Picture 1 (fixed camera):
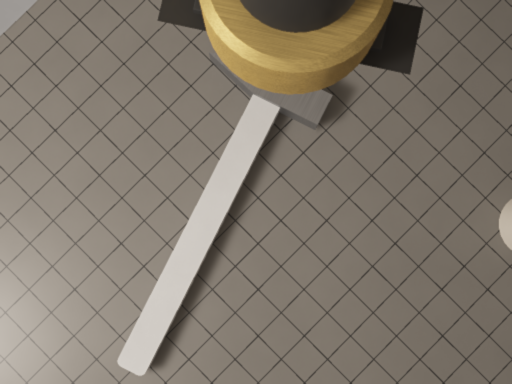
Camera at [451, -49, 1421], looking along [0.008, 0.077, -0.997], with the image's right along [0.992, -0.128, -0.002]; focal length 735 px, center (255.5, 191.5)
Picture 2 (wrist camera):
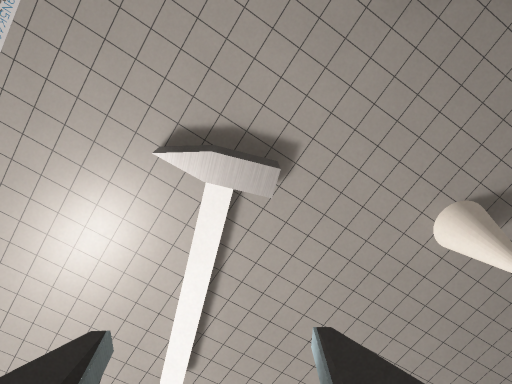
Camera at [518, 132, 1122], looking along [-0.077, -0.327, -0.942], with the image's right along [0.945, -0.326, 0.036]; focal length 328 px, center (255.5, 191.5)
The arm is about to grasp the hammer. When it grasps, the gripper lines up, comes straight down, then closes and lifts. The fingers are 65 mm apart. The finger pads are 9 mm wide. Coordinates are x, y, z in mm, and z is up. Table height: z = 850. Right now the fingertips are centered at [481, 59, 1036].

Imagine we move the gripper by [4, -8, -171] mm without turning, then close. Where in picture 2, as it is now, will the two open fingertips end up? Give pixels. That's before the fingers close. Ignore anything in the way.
[199, 188] and [278, 188]

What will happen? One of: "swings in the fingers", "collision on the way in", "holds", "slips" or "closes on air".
holds

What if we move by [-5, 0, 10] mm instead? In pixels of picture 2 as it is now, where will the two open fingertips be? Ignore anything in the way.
[84, 370] and [302, 365]
